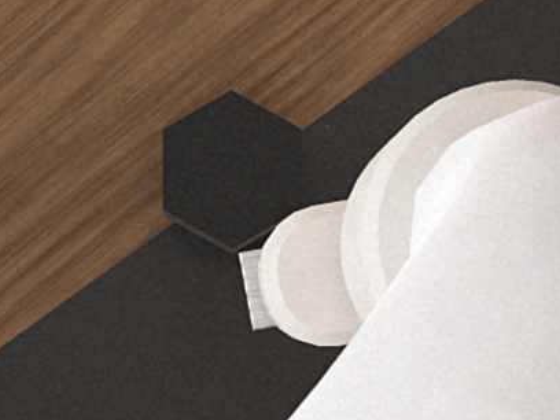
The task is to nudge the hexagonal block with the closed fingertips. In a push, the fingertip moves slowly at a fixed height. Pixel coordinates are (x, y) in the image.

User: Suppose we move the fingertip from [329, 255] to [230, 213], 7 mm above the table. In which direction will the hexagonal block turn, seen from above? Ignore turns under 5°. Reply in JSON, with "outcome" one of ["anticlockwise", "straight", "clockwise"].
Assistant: {"outcome": "clockwise"}
